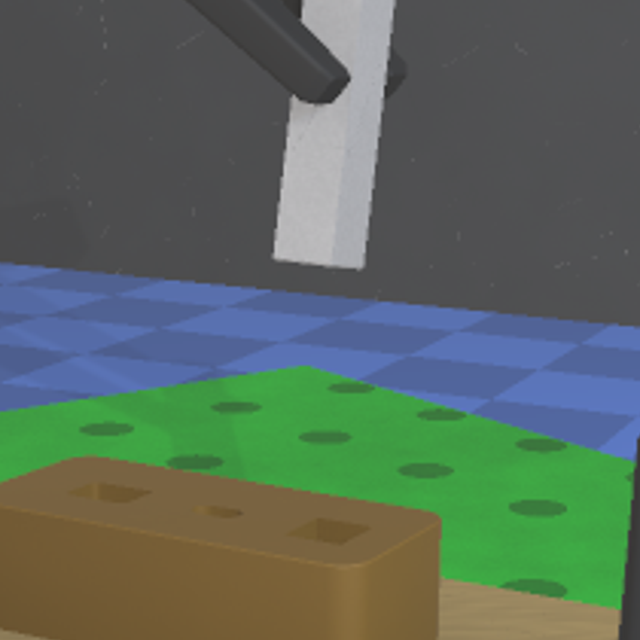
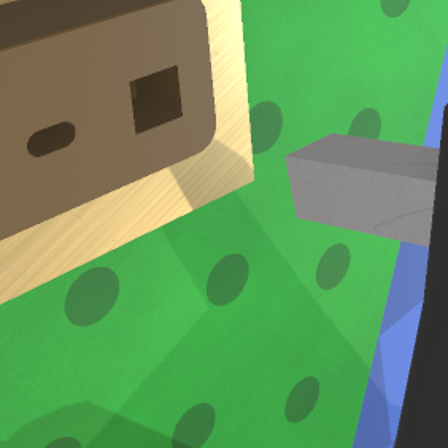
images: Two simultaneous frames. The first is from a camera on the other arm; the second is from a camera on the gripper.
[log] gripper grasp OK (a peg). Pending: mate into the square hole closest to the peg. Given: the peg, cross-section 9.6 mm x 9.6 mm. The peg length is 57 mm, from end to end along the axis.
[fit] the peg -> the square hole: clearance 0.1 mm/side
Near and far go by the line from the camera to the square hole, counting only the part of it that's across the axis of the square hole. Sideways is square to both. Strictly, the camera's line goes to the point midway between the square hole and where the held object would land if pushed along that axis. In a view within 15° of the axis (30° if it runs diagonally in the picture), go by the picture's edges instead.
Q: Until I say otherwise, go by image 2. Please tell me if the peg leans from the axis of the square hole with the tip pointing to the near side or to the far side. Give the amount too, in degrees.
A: far side, 6°
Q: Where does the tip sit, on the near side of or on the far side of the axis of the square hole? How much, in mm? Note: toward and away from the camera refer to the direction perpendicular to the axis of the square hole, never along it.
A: near side, 1.8 mm
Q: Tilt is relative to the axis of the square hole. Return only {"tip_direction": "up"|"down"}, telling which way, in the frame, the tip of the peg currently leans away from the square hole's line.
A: {"tip_direction": "down"}
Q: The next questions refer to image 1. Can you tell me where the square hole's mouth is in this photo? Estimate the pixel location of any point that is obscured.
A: (328, 530)
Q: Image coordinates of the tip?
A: (318, 264)
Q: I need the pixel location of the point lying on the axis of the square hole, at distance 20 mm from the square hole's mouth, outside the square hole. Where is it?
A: (331, 402)
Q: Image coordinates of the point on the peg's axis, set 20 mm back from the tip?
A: (334, 130)
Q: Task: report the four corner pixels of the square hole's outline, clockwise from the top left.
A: (283, 534), (317, 517), (373, 527), (340, 544)
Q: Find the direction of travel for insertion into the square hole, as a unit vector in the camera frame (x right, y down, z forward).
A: [-0.05, 0.98, 0.17]
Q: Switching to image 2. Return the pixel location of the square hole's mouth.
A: (156, 99)
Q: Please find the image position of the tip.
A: (312, 174)
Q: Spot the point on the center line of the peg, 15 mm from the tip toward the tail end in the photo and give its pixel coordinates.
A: (387, 188)
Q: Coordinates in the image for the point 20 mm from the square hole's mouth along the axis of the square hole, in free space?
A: (233, 130)
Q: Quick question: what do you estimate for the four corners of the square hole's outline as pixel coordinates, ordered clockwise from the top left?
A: (129, 81), (177, 64), (182, 116), (135, 135)
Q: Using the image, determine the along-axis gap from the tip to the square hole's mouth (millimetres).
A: 40.7 mm
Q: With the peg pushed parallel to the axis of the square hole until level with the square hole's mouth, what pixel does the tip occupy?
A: (144, 105)
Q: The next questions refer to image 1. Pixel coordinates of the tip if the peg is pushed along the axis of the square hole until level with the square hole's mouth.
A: (313, 528)
